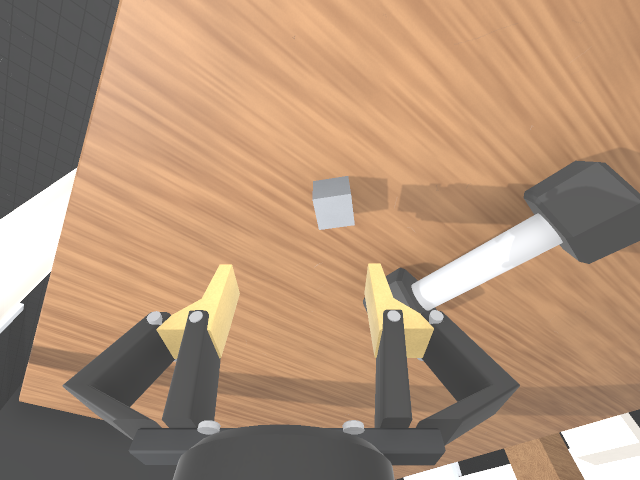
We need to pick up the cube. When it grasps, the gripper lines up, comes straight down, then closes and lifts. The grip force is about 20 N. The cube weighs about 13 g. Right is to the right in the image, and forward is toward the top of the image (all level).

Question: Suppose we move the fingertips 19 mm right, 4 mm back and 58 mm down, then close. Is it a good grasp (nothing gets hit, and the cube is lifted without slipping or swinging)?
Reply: No.
